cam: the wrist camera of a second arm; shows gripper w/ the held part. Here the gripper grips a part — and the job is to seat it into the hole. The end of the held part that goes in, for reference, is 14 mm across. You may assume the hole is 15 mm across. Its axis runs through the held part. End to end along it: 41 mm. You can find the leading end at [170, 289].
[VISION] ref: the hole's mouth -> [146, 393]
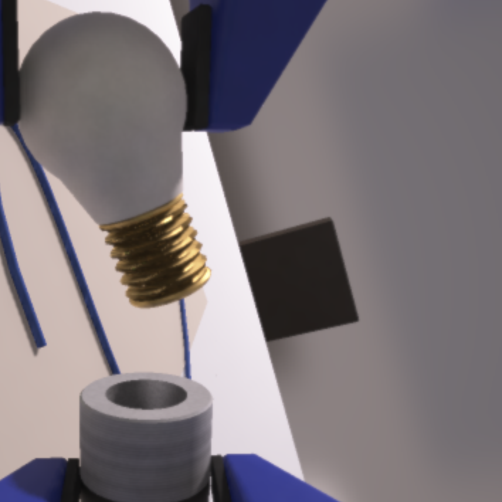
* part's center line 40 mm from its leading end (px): [72, 28]
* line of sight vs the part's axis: 72°
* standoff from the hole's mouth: 21.7 mm
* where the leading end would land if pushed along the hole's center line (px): [167, 419]
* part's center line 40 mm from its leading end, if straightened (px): [176, 14]

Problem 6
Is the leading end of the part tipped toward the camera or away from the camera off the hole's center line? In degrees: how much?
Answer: away, 8°

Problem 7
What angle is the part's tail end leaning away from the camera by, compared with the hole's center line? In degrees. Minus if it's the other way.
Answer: -8

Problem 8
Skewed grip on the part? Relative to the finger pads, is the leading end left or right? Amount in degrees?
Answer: right, 22°

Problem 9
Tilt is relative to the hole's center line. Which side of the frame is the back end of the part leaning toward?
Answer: Left

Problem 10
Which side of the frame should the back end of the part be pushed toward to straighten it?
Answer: Right

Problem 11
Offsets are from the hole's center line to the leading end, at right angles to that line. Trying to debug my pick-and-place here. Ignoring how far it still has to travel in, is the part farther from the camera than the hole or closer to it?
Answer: Closer

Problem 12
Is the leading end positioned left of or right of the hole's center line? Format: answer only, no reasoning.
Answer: right

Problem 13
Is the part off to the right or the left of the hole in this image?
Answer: The right
